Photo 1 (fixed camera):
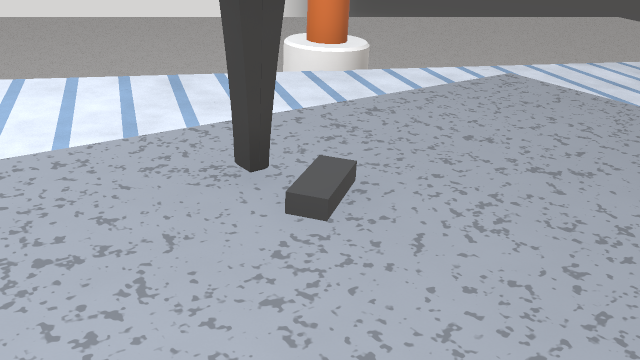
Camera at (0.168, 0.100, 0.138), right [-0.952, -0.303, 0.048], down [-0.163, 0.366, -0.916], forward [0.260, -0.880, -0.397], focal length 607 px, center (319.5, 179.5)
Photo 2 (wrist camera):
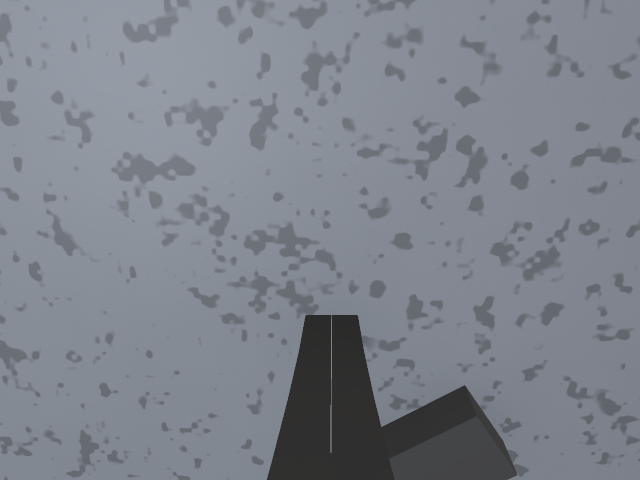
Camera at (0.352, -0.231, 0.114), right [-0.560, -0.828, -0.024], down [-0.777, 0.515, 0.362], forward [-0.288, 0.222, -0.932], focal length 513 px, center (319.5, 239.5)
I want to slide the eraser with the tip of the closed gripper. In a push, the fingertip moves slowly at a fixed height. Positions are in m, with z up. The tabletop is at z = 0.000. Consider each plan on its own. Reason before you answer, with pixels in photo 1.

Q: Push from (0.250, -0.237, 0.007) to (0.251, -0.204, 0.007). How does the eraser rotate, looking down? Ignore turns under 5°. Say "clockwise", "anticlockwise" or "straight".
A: Center of mass: (323, 185)
Path: (348, 151) to (333, 170)
The line of the push goes through the center of mass.
That leaves almost no lever to turn it.
Answer: straight

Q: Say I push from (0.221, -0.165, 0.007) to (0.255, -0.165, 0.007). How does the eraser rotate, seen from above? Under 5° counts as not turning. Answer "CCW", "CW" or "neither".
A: Center of mass: (323, 185)
Path: (367, 208) to (302, 196)
Looking along the push, its line passes 0.020 m left of the center of mass.
Pushing on the left turns it clockwise.
Answer: CW

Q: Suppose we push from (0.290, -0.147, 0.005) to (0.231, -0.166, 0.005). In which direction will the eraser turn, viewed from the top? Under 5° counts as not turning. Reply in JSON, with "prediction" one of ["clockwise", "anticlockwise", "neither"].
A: Center of mass: (323, 185)
Path: (224, 203) to (348, 208)
Looking along the push, its line passes 0.024 m right of the center of mass.
Pushing on the right turns it counterclockwise.
Answer: {"prediction": "anticlockwise"}
